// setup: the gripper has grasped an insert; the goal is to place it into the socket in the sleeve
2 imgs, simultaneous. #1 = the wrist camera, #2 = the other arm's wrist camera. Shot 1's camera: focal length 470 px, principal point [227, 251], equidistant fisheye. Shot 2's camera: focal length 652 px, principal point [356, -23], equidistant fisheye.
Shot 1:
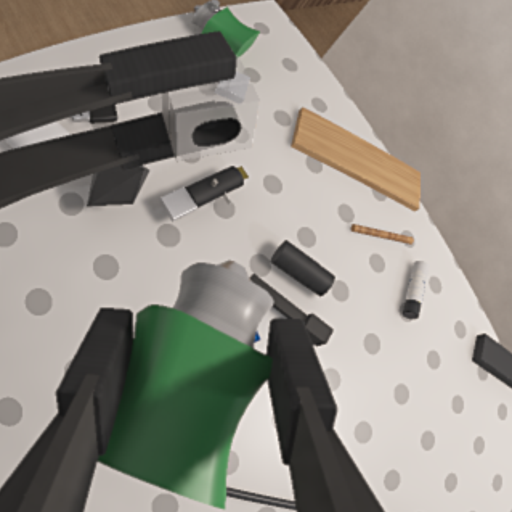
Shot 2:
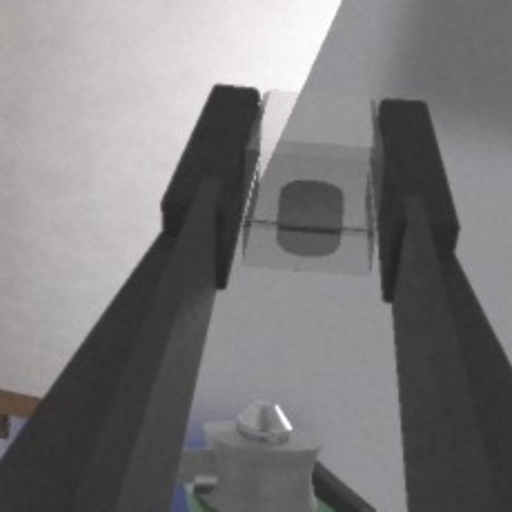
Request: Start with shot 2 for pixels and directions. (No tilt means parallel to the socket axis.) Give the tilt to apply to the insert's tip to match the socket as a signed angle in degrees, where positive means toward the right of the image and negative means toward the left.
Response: -3°
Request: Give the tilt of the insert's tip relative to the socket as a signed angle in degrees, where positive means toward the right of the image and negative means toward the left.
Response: +3°
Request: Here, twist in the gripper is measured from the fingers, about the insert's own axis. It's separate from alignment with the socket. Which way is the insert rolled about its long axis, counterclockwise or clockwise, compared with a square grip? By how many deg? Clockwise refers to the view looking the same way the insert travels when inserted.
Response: Clockwise, 23°
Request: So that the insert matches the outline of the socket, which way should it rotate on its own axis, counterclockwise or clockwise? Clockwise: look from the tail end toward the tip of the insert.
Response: Counterclockwise
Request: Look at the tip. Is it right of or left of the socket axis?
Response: Left
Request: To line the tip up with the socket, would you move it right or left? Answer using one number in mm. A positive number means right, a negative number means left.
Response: 7
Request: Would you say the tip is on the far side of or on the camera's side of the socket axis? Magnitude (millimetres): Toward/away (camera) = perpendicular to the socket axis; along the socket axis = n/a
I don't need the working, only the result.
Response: Camera's side, 6 mm
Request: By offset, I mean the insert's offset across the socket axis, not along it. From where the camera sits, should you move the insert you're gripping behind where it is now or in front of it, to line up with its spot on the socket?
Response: Behind
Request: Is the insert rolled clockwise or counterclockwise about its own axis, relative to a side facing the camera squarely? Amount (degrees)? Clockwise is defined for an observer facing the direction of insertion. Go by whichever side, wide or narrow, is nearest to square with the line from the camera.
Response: Clockwise, 21°
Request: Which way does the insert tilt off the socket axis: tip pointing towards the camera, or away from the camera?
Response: Away
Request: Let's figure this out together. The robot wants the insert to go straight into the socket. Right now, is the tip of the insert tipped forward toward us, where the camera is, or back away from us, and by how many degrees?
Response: Back away from us, 36 degrees.
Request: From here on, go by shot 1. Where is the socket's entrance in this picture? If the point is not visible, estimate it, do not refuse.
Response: [216, 132]
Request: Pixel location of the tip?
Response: [235, 265]
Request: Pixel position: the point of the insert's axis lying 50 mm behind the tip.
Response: [163, 444]
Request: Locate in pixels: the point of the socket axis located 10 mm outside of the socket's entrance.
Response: [225, 157]
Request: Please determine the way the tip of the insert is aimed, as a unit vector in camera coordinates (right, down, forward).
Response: [0.34, -0.83, 0.44]
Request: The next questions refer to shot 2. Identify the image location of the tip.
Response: [265, 403]
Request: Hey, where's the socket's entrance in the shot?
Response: [309, 233]
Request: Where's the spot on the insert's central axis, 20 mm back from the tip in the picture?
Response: [257, 488]
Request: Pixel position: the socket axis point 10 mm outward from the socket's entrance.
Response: [305, 276]
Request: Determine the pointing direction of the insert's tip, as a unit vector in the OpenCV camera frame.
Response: [0.09, -0.89, 0.45]
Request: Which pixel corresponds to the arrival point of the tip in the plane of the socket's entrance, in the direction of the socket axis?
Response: [271, 248]
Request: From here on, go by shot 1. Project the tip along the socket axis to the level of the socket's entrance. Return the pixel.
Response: [197, 149]
